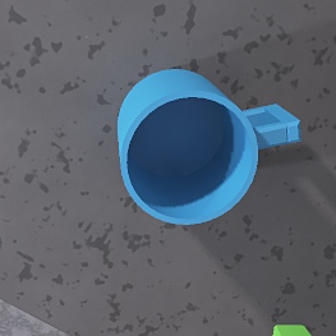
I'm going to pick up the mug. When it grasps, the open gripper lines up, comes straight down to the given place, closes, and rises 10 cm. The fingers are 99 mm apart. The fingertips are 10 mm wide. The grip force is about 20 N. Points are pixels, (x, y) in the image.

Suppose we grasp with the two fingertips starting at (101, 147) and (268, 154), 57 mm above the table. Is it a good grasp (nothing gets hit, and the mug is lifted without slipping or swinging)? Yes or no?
Yes
